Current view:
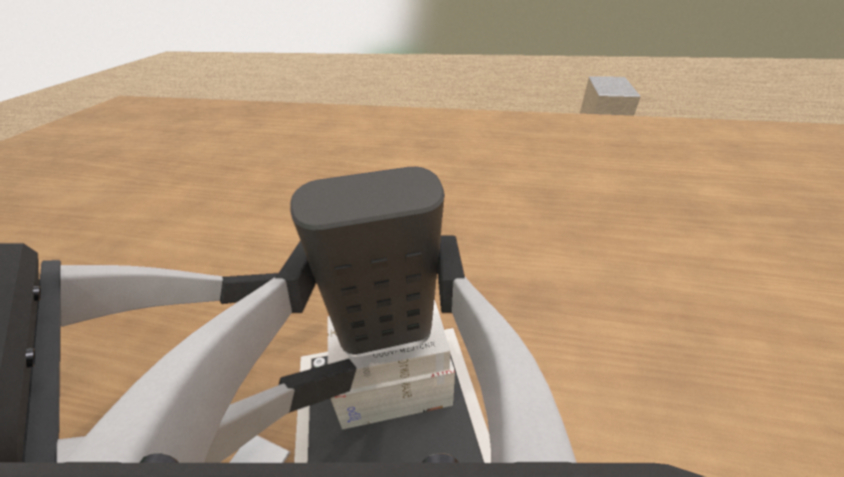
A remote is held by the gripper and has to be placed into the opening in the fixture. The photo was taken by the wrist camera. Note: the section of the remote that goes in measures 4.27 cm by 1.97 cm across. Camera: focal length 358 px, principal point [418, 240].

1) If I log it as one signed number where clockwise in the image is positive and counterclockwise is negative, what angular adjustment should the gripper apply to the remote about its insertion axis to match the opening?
2.0°

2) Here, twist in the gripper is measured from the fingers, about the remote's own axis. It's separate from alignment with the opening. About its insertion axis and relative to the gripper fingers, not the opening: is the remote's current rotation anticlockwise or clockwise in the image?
anticlockwise

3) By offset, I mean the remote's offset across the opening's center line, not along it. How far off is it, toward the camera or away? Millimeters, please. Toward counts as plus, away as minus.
+5.4 mm

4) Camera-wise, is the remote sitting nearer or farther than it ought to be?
nearer

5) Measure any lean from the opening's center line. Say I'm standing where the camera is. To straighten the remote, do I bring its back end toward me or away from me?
Away

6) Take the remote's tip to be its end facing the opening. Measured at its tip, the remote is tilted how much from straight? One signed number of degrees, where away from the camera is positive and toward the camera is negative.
+11.7°

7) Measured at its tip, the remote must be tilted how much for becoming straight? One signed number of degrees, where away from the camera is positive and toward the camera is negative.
-11.7°
